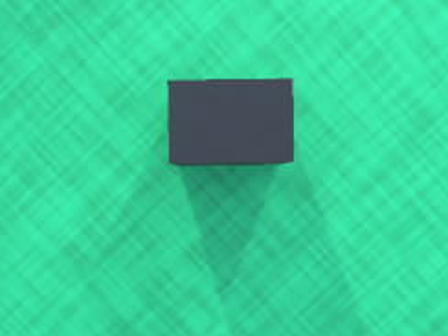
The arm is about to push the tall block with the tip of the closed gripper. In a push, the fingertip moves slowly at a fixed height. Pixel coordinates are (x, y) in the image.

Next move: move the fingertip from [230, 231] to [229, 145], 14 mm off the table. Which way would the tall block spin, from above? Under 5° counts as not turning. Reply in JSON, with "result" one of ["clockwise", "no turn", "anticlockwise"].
{"result": "no turn"}
